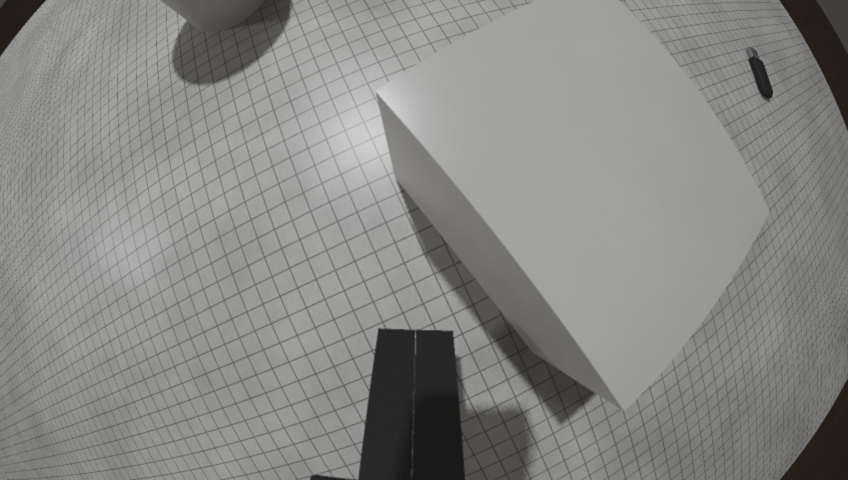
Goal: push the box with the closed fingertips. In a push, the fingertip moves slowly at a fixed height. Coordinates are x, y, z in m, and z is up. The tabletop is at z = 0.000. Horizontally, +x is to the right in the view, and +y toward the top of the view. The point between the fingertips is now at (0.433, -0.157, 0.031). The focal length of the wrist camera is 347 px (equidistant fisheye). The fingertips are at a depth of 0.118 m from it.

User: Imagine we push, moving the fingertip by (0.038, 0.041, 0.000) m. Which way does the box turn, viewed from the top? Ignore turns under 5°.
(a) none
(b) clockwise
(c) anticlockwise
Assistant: a
